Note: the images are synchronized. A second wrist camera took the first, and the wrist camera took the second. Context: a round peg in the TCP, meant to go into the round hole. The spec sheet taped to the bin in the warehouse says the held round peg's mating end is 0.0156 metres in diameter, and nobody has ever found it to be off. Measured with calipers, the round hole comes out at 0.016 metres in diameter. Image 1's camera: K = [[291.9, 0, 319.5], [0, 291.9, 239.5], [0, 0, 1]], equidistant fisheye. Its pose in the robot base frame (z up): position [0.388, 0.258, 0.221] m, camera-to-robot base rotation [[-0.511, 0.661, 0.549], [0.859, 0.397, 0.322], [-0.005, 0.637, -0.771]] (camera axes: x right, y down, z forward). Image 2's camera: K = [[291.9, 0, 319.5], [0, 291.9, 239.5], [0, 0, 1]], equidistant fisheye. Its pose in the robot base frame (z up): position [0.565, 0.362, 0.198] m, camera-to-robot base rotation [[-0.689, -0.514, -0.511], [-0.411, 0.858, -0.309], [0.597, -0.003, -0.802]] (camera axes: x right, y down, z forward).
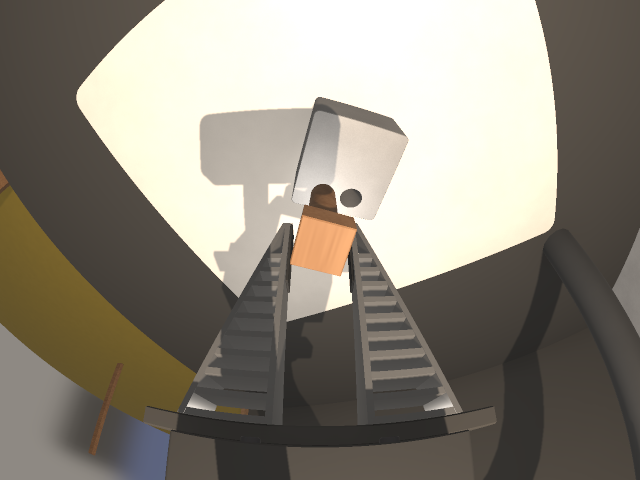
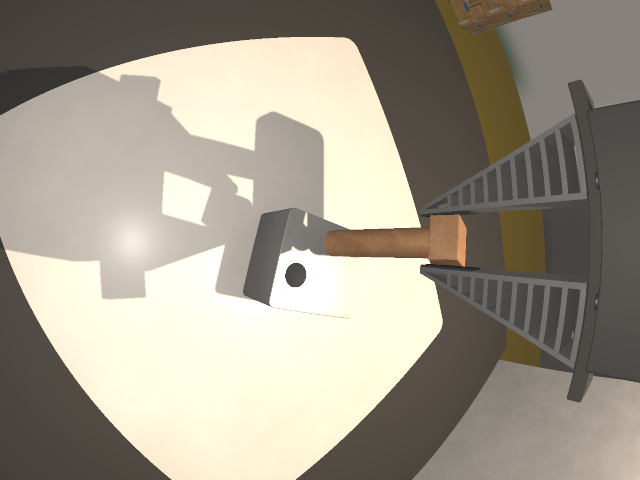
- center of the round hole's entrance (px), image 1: (351, 198)
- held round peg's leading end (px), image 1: (322, 195)
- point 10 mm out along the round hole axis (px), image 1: (352, 205)
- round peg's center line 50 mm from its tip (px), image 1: (322, 223)
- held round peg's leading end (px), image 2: (332, 243)
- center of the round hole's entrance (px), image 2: (295, 275)
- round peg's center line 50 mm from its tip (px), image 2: (411, 242)
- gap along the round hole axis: 19 mm
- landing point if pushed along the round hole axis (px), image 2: (313, 243)
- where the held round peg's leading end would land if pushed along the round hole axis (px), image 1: (322, 181)
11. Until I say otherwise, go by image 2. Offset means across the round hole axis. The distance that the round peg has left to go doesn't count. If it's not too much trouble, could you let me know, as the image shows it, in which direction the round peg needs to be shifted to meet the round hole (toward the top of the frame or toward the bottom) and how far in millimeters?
Toward the bottom of the frame, 22 mm
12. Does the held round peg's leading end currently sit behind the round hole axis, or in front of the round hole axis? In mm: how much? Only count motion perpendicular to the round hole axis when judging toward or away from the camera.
behind, 11 mm
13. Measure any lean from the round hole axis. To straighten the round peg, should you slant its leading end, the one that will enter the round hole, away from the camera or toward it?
away
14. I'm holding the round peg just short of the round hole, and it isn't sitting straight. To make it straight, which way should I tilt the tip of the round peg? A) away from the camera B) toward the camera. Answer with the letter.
A
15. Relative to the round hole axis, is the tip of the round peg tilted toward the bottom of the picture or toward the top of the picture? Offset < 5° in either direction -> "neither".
neither
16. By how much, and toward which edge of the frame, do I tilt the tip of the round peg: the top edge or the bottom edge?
2° toward the top edge
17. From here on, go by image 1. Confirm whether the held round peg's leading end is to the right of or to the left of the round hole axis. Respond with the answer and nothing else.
left
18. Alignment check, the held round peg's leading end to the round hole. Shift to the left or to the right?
right
